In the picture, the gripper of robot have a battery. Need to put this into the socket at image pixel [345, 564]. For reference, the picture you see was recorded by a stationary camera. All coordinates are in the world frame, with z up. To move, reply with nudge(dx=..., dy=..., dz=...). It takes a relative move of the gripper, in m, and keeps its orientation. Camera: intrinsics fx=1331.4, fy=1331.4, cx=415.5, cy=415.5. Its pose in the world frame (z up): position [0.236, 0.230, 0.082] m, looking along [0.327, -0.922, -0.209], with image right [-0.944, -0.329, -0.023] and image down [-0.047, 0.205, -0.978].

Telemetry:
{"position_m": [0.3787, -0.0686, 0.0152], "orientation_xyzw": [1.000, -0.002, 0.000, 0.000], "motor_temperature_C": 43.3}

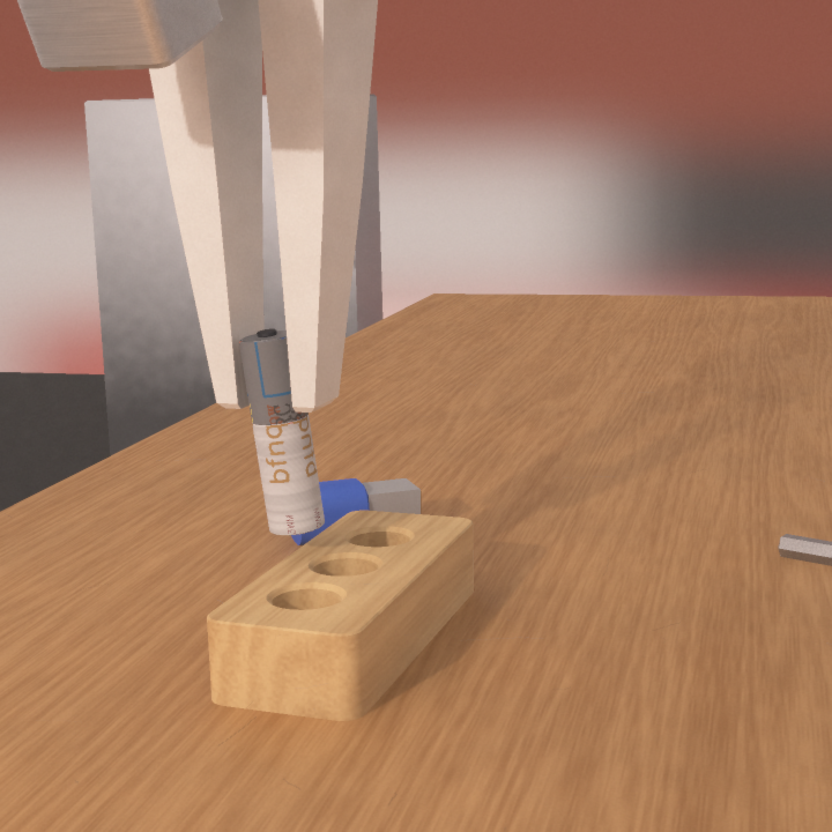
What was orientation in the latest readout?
[1.000, -0.002, 0.000, 0.000]
